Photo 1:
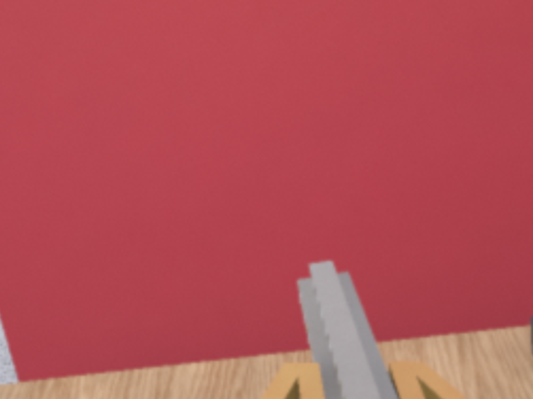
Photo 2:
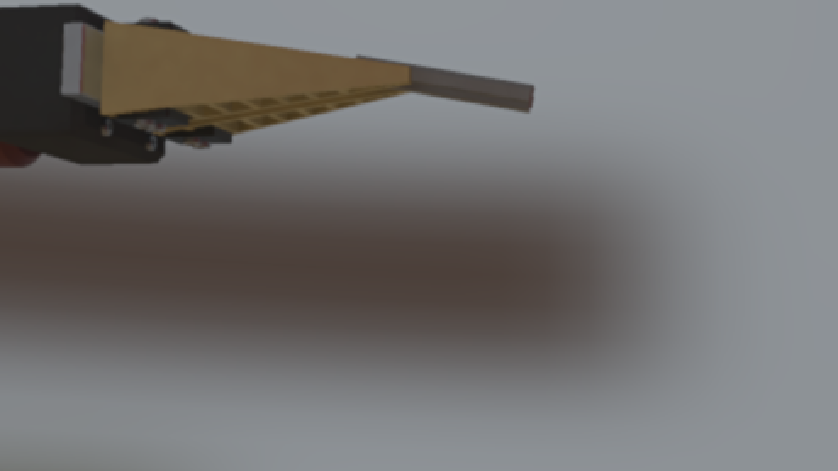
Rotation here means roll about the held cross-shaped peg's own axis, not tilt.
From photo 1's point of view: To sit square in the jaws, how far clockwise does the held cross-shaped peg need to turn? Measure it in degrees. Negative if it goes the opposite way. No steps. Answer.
8
